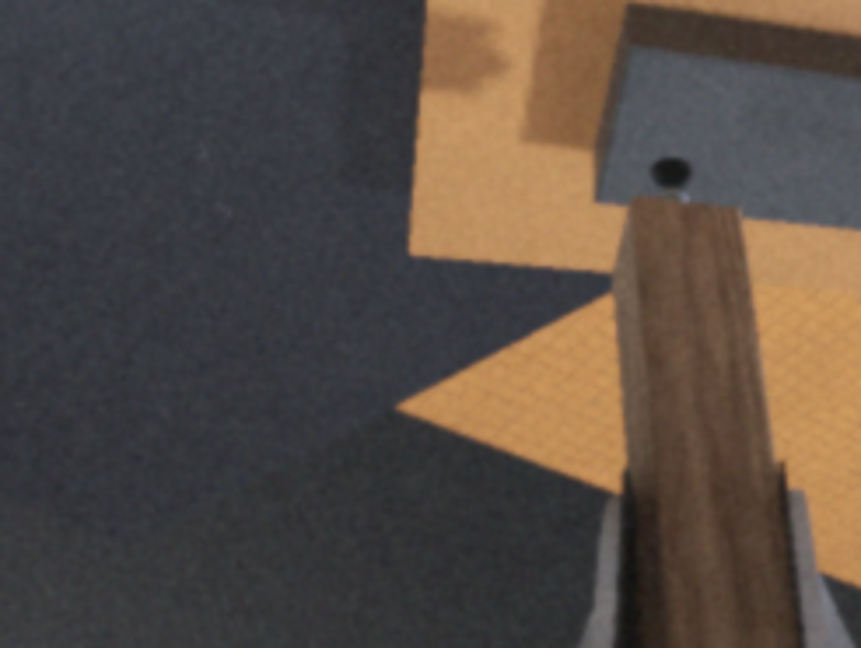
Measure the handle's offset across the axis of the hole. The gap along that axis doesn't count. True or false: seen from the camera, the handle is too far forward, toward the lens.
True
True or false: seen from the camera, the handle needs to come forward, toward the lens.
False
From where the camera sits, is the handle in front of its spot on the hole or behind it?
in front
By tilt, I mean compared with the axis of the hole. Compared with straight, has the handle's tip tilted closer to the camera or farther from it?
Farther from the camera.
